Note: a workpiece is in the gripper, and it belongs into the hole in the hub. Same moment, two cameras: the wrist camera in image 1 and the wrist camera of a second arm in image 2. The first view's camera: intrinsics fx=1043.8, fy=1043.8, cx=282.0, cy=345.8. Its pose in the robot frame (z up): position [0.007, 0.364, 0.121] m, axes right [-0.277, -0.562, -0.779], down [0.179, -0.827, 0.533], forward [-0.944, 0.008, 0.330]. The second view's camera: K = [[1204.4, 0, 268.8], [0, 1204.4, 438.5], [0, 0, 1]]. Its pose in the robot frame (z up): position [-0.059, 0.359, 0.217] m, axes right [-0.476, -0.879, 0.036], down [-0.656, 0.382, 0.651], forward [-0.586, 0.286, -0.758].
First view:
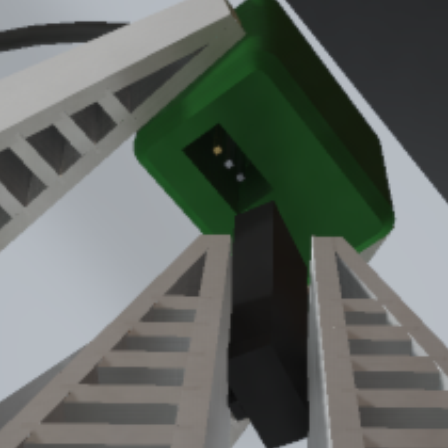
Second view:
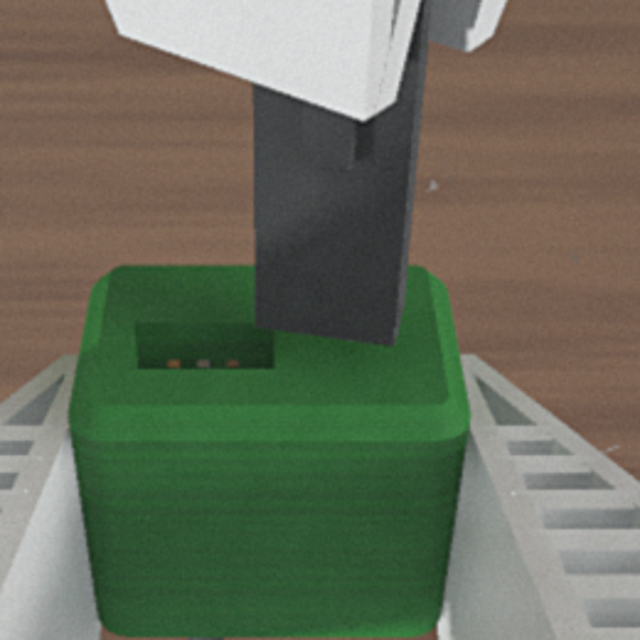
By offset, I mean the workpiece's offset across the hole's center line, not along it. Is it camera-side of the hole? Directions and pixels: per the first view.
No.
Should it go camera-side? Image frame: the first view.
Yes.
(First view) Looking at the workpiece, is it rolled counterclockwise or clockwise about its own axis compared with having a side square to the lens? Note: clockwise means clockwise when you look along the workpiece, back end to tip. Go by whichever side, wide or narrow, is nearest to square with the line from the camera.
Counterclockwise
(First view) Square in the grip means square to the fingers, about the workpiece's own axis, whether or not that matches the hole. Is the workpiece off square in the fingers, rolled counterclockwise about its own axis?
Yes
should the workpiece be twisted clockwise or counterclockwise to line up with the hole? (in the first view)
counterclockwise
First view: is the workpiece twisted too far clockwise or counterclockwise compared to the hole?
clockwise
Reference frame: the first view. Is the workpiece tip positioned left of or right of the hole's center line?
Right
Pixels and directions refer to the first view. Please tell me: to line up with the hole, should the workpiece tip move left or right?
Left
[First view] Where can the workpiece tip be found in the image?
(271, 240)
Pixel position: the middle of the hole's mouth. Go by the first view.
(228, 170)
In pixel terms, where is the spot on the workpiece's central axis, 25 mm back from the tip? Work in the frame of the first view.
(269, 376)
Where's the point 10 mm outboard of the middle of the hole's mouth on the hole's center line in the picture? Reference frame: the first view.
(224, 213)
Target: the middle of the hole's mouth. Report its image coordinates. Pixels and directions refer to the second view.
(202, 345)
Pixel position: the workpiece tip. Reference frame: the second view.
(330, 319)
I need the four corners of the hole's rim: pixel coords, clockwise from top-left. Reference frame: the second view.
(134, 322), (273, 322), (274, 369), (127, 369)
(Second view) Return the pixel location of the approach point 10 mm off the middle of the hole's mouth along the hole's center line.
(196, 216)
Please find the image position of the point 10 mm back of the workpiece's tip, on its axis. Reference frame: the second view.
(336, 184)
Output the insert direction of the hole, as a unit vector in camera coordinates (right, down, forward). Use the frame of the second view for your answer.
[0.00, 0.74, 0.67]
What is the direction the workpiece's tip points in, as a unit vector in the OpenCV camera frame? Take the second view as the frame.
[0.00, 0.74, 0.67]
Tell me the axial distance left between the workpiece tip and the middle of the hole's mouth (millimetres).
2.6 mm
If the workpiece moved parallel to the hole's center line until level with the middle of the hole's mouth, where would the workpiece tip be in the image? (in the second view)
(329, 351)
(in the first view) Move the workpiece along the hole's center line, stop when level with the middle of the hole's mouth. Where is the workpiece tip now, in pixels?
(271, 229)
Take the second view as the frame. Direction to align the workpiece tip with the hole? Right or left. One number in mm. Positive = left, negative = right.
8.5
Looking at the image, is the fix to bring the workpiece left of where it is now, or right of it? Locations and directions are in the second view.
The fix is to bring it left.
